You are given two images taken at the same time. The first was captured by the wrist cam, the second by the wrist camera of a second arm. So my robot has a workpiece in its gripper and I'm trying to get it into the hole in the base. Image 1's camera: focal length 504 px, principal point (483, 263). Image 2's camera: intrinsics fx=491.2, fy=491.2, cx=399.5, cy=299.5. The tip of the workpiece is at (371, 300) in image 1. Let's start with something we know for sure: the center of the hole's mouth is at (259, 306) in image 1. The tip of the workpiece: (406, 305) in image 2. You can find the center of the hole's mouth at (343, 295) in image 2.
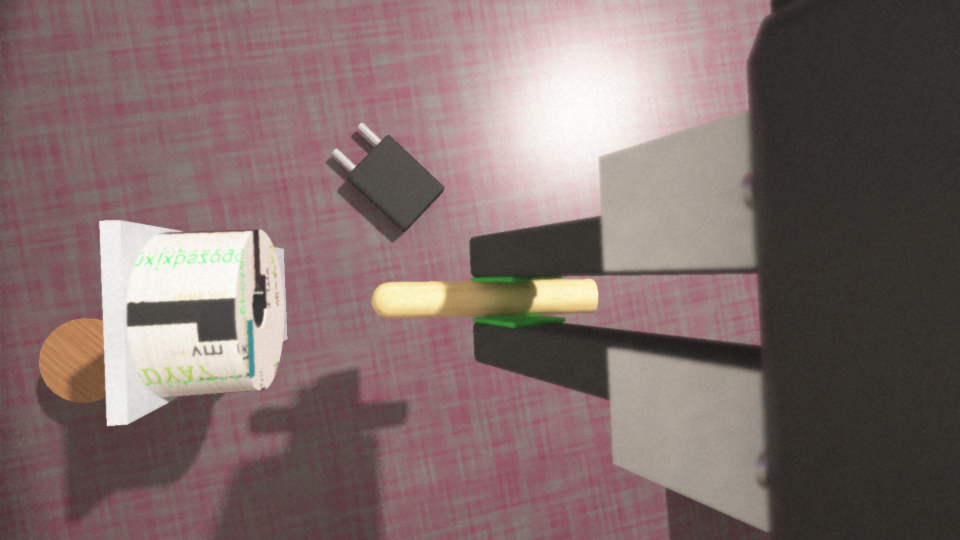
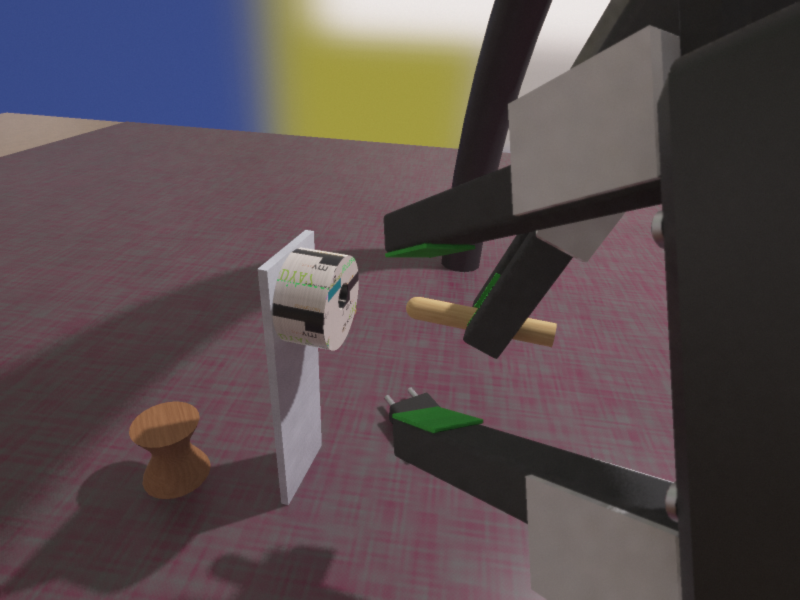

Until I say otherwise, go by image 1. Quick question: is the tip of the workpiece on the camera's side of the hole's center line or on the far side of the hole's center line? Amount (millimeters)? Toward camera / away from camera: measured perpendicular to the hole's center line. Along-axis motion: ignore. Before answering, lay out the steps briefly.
Image 1: tip at (371, 300), hole at (259, 306)
Image 2: tip at (406, 305), hole at (343, 295)
Let g be the gap along the axis, d the offset away from image 1's camera, and s the offset downward in image 1
s ≈ 0.1 mm
In image 1 it looks 29.4 mm out along the axis: 0.96 g + 0.28 d = 29.4
In image 2 it looks -0.7 mm across the axis (down is positive): 0.88 d + 0.47 s = -0.7
Solving: g = 30.9 mm, d = -0.8 mm
So: 0.8 mm to the camera's side

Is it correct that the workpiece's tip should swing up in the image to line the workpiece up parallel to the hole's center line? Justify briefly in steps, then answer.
Tip at (371, 300)
50 mm back along its center line: (541, 297)
If it were straight, that would be at (541, 291)
The difference has a component of 5.3 px down in the image
At about 3.34 px/mm, that's 5.3 / 3.34 = 1.6 mm
Its tail end leans asin(1.6 / 50) = 2° that way, so its tip points up in the image
So: No
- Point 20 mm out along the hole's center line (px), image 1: (333, 302)
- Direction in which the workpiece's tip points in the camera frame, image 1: [-0.99, 0.01, -0.14]
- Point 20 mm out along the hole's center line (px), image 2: (383, 303)
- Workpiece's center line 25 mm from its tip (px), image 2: (460, 316)
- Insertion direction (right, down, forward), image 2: [-0.96, -0.17, 0.20]
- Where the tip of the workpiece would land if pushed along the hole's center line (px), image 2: (343, 294)
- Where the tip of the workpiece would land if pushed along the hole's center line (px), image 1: (258, 306)
